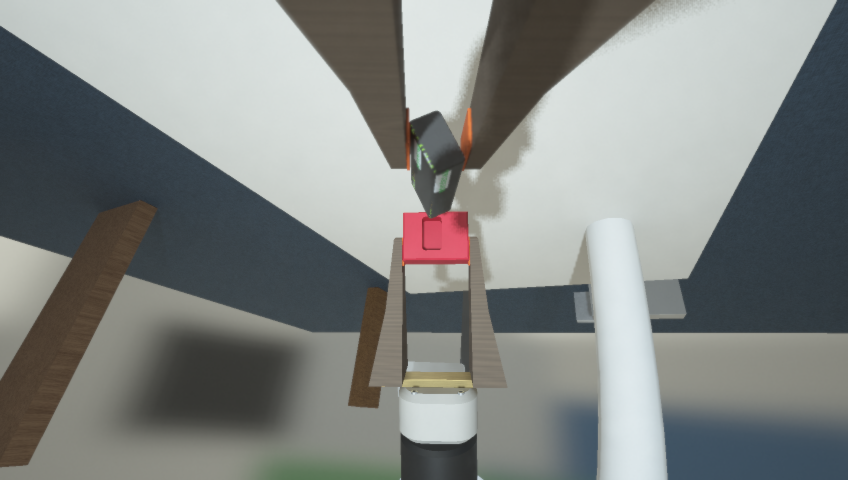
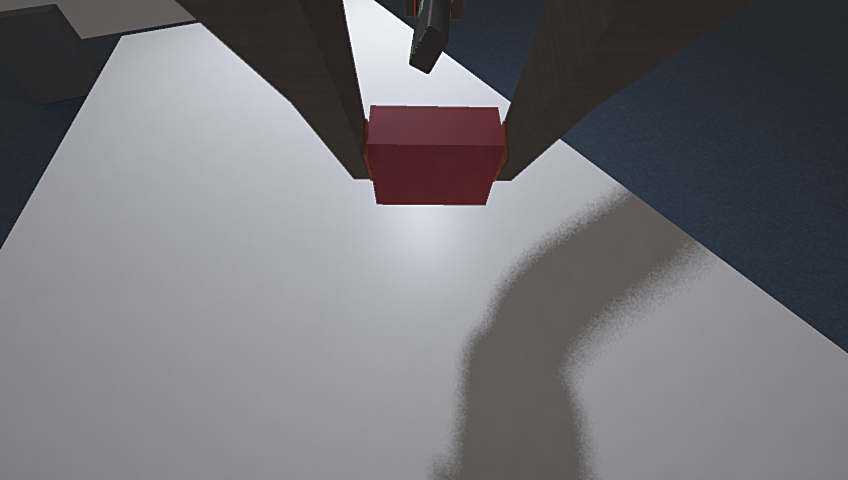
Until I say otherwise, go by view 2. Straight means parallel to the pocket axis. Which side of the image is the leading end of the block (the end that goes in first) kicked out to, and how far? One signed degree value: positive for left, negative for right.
5°

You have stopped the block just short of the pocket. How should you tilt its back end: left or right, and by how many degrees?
Left, 5°

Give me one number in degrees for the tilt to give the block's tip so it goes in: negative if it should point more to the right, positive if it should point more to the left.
-5°

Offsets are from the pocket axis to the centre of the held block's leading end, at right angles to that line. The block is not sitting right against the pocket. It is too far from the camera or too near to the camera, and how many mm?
Too far from the camera, by 3 mm.

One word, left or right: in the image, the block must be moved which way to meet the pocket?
left

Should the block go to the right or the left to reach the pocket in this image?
The left
